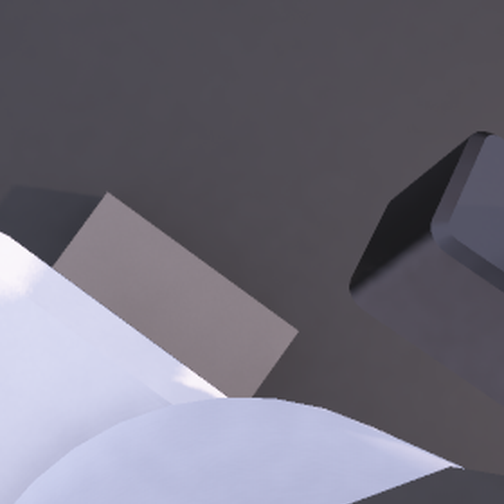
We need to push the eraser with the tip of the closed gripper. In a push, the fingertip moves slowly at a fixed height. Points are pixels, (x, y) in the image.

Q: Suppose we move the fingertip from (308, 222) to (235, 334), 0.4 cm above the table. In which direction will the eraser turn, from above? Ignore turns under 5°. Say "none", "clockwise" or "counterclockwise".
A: clockwise
